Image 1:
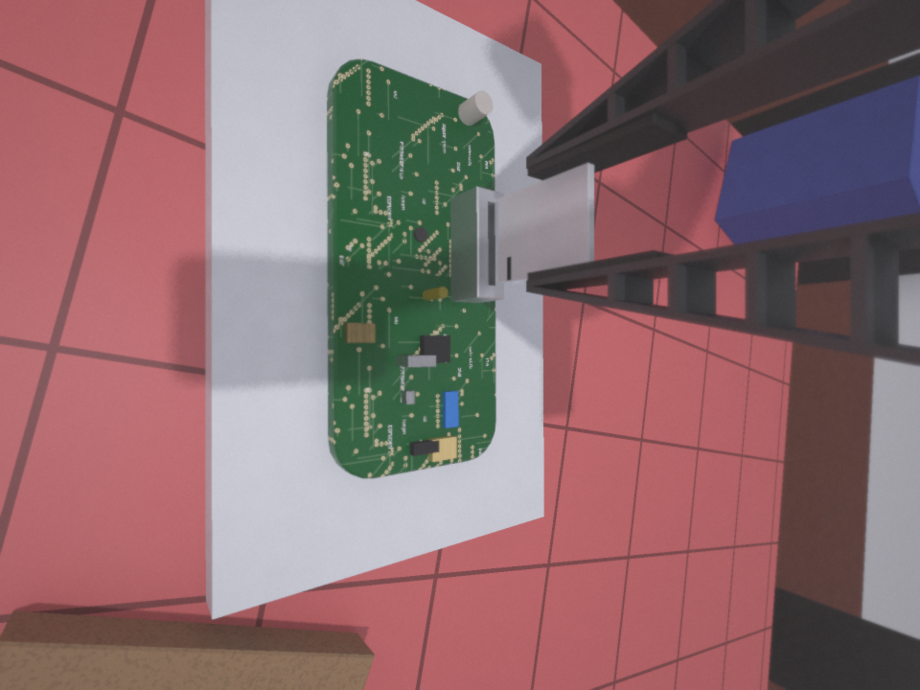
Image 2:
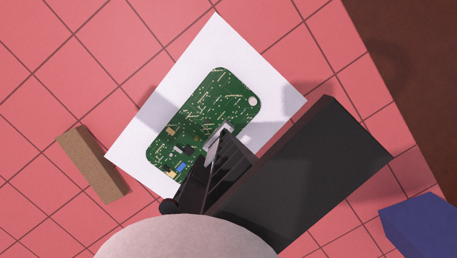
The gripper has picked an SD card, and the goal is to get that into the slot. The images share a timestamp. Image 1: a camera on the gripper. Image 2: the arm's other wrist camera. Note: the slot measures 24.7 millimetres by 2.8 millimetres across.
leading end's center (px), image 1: [500, 240]
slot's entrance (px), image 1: [491, 243]
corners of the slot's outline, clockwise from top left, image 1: [487, 201], [495, 202], [495, 285], [488, 285]
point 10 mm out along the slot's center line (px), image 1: [514, 237]
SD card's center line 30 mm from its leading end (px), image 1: [584, 217]
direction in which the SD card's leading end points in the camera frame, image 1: [-0.59, 0.00, 0.81]
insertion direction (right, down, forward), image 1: [-0.59, 0.01, 0.81]
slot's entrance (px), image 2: [218, 139]
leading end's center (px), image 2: [217, 140]
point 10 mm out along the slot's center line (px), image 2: [217, 143]
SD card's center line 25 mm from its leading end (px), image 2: [215, 151]
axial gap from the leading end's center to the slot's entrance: 4.1 mm
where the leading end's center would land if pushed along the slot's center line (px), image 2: [218, 139]
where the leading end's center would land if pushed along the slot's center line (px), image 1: [491, 243]
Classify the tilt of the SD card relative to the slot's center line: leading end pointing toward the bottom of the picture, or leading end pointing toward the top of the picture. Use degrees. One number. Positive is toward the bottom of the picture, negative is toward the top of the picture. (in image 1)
-0.5
